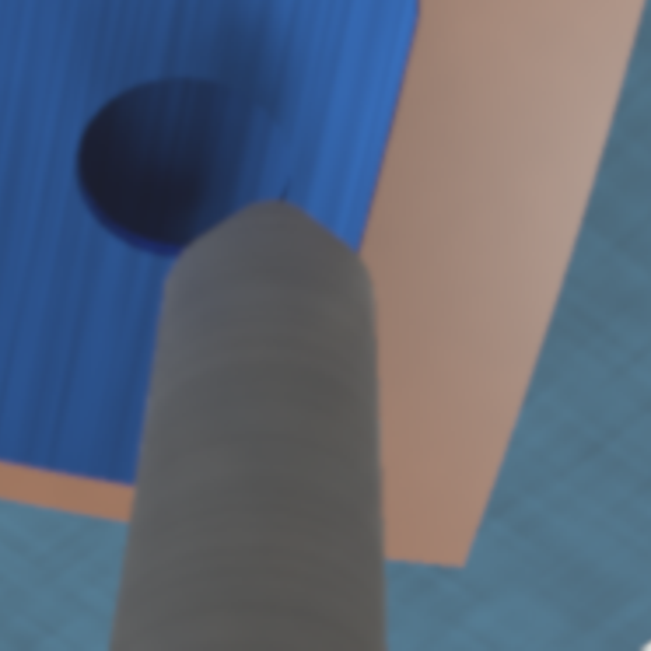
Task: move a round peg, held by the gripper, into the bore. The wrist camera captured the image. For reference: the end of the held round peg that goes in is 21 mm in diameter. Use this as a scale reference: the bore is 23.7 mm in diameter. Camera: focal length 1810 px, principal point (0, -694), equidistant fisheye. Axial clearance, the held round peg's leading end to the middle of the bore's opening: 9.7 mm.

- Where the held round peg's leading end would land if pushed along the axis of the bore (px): (274, 191)

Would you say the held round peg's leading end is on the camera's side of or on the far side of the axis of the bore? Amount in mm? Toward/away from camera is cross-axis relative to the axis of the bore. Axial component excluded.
Far side, 2 mm
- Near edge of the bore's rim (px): (190, 77)
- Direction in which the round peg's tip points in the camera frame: [0.16, -0.06, 0.99]

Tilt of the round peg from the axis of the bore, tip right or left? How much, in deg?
0°
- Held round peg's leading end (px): (271, 236)
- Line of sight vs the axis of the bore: 30°
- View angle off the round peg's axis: 33°
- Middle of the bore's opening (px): (182, 170)
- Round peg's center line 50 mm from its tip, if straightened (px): (252, 543)

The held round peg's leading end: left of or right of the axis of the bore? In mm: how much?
Right, 10 mm
